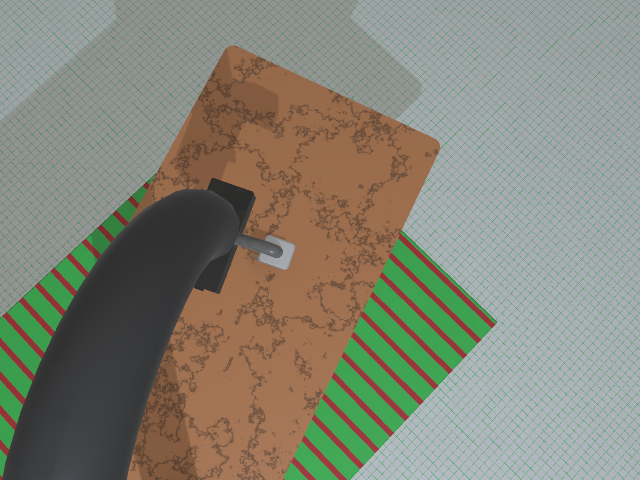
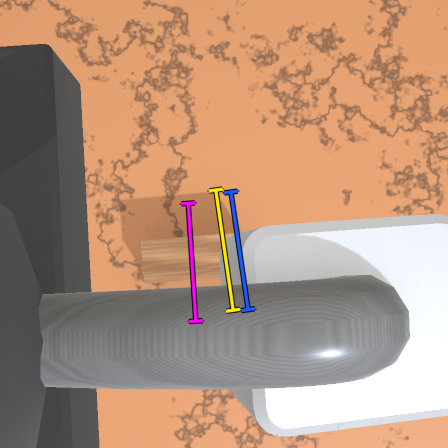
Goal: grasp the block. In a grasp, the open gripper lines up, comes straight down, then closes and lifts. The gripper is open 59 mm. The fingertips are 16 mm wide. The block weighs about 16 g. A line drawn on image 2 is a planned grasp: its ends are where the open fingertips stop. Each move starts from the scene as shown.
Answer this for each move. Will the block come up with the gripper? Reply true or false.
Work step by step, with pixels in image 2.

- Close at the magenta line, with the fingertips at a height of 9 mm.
Open fingertips: (188, 203) and (195, 321)
Way in: clear.
The fingers overlap it by 16 mm from their tips.
Width at the pads: 19 mm
Once gripped, the pads press on it head-on.
Weight: about 16 g
Center of mass: (195, 258), 2 mm horizontally from the middle of where it's gripped
The pads can hold that.
Answer: true

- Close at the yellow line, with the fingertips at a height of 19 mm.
Open fingertips: (215, 190) and (233, 310)
Way in: clear.
The fingers overlap it by 7 mm from their tips.
Width at the pads: 19 mm
Once gripped, the pads press on it head-on.
Weight: about 16 g
Center of mass: (195, 258), 15 mm horizontally from the middle of where it's gripped
The pads can hold that.
Answer: true
